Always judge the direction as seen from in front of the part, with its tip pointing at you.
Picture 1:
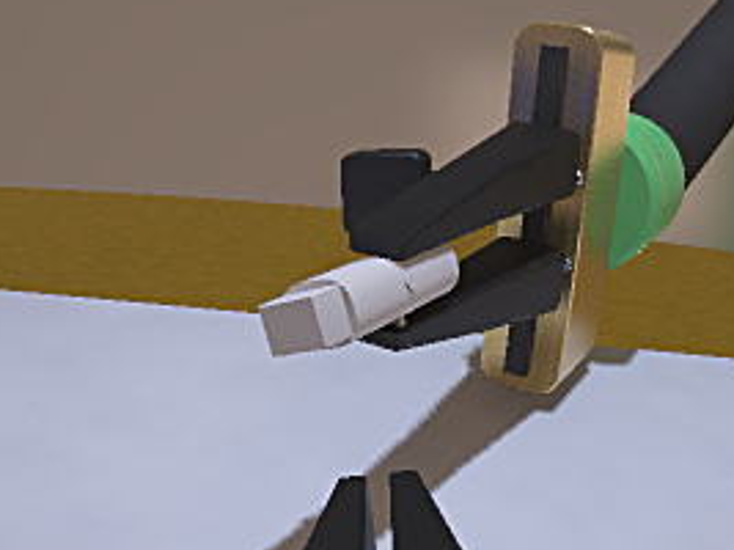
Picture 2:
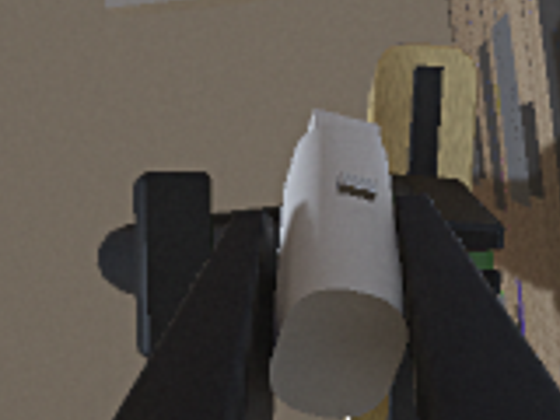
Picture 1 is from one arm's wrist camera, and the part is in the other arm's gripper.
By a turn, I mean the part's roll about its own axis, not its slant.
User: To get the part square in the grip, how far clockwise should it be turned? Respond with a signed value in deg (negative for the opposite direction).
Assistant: 22
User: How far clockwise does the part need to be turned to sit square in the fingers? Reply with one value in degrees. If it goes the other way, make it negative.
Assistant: 22
